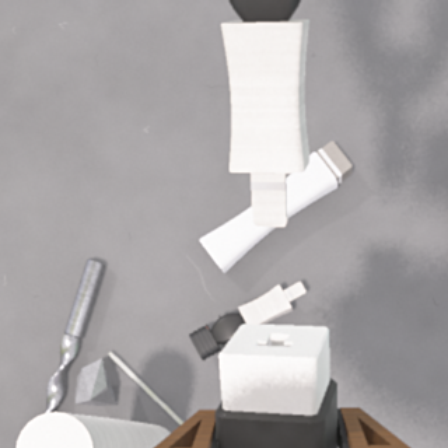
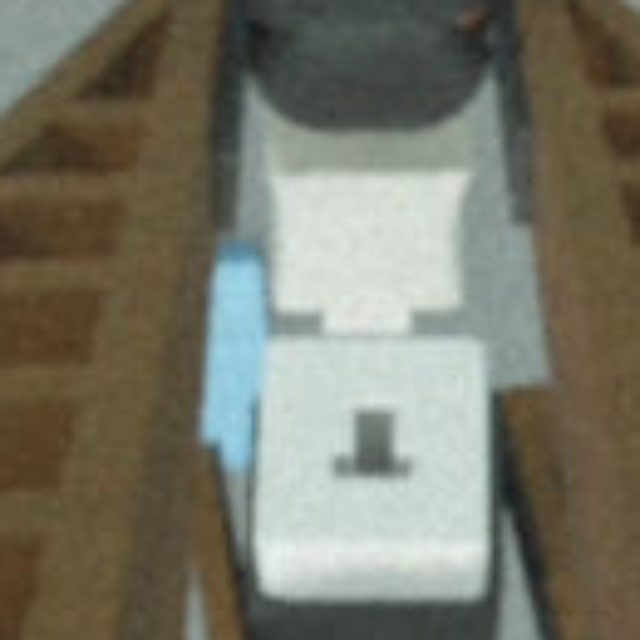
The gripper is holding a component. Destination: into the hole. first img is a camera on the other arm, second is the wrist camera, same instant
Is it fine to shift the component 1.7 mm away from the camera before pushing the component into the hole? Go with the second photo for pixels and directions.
No. That move goes the wrong way. Tilt the component's rear end 4.3° away from the camera, pivoting on its tip. Twist it 2.3° clockwise, as seen from its rear end. Move the component 1.7 mm toward the camera. Then slide it straight in.
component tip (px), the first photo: (272, 222)
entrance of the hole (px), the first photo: (276, 340)
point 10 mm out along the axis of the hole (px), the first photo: (274, 286)
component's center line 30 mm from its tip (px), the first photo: (266, 29)
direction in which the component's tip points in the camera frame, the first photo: [0.02, 0.88, 0.48]
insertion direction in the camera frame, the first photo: [0.03, 0.91, 0.41]
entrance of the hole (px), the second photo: (373, 439)
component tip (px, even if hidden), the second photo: (366, 297)
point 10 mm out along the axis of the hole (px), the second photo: (371, 384)
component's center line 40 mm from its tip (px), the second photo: (369, 37)
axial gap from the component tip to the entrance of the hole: 20.8 mm
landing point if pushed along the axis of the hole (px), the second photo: (369, 417)
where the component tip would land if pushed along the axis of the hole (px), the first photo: (276, 336)
